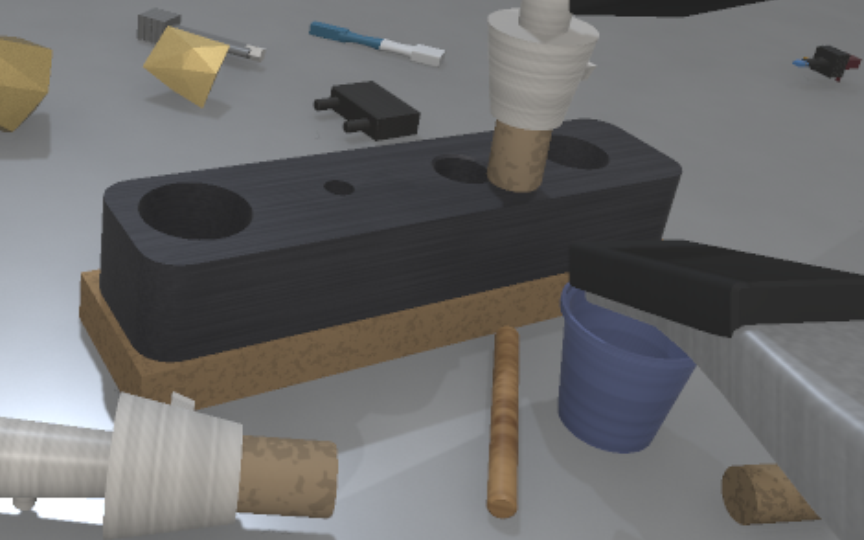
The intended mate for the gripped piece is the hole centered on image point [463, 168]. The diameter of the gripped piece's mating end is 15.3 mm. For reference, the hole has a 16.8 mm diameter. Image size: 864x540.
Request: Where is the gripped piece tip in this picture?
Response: (513,179)
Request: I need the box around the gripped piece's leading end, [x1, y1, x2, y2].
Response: [487, 167, 539, 192]
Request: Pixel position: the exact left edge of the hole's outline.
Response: (434,162)
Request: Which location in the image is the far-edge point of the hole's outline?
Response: (466,156)
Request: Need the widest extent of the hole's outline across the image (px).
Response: 59 px
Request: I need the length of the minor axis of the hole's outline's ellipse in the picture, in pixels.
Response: 25 px
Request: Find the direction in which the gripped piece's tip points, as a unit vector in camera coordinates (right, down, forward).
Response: [-0.09, 0.91, 0.41]
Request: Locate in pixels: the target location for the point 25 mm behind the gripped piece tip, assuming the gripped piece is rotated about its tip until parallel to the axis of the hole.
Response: (532,98)
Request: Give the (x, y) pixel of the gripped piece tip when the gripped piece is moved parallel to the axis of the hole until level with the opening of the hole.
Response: (512,186)
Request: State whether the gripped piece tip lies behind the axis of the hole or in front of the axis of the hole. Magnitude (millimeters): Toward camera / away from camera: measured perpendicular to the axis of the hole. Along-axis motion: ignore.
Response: In front, 4.6 mm
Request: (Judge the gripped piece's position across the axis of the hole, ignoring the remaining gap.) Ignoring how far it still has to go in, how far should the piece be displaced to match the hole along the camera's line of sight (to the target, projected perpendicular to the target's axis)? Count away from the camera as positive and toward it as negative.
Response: +4.6 mm
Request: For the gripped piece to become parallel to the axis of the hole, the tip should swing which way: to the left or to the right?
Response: Left
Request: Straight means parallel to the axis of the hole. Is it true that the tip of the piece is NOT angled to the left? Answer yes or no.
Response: yes
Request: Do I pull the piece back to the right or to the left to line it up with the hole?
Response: left
